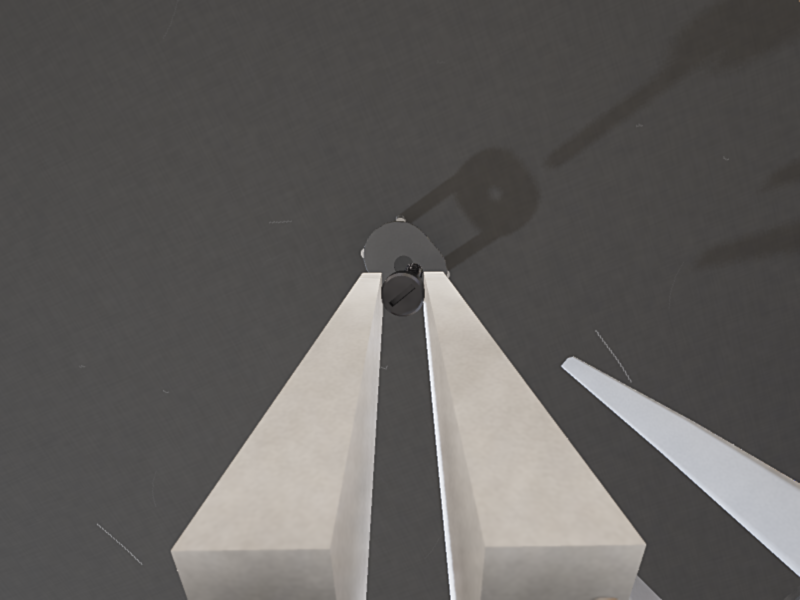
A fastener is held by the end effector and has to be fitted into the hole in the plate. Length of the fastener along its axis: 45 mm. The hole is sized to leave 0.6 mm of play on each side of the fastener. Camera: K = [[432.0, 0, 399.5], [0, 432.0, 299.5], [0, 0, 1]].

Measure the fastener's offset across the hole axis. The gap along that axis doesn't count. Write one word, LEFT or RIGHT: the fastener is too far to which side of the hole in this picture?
RIGHT
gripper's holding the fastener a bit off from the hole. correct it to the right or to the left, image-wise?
to the left
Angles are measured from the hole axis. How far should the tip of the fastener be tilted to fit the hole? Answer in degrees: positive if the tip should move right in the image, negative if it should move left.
-7°
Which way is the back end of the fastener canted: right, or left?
It's canted left.
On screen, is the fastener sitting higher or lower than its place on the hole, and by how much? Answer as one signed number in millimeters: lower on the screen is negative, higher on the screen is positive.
-1 mm
